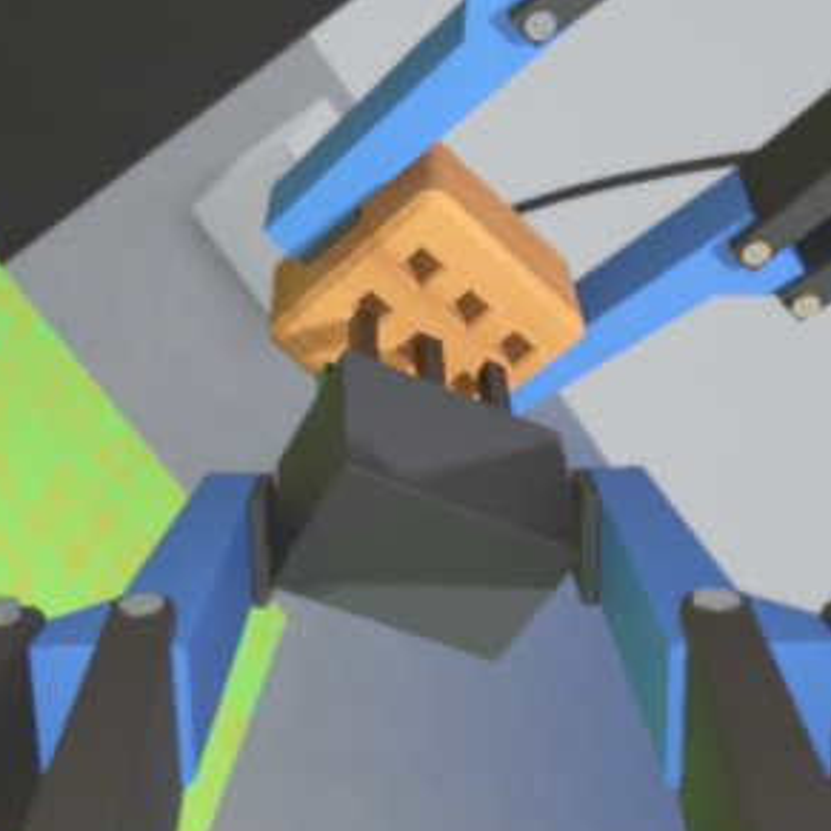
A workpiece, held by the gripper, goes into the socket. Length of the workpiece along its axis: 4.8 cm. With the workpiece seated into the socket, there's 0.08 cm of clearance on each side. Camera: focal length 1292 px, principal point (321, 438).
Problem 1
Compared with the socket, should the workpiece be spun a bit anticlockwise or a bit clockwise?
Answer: clockwise
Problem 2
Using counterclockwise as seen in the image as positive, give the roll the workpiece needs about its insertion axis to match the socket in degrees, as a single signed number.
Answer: -19
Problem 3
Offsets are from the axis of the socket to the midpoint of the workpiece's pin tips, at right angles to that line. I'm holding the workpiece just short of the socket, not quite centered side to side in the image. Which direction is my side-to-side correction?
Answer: Rightward.
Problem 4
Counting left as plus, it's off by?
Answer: 6 mm
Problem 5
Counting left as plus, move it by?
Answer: -6 mm
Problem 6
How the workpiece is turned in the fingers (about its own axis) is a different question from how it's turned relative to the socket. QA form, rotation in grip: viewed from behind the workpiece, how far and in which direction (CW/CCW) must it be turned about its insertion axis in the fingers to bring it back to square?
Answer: 29° CCW
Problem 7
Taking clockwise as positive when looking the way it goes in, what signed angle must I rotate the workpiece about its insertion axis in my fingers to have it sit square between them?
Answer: -29°
